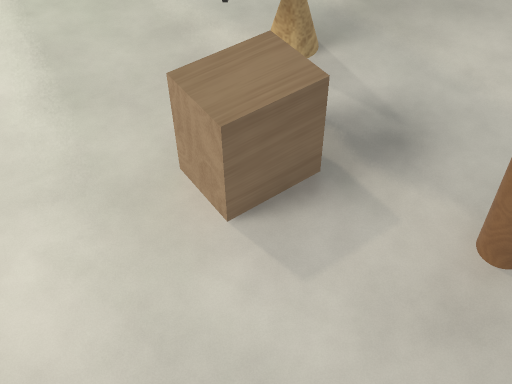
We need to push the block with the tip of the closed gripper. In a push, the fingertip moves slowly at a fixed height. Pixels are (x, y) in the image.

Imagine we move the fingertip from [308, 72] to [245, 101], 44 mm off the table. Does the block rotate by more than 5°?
Yes.
